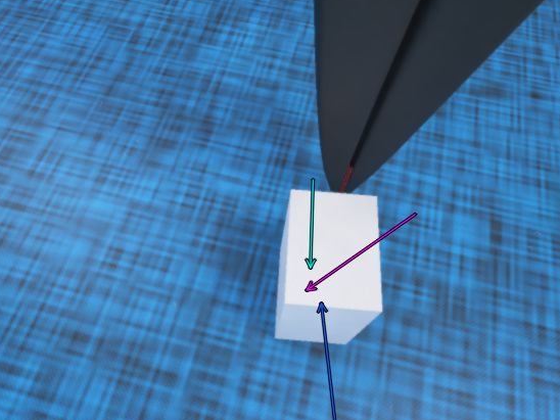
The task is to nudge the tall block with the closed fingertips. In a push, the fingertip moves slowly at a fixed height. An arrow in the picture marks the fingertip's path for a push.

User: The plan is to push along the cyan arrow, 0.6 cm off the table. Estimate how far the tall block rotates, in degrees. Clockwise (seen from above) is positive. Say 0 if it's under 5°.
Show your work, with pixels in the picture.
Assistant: The push goes from (313, 179) to (310, 267).
In the picture, it goes mostly down.
The center of mass is at (320, 274). Projected to the push's height, it's at (312, 291).
The push's line passes through the center of mass.
Pushing down, through the center of mass, slides it with almost no turn.
Answer: 0
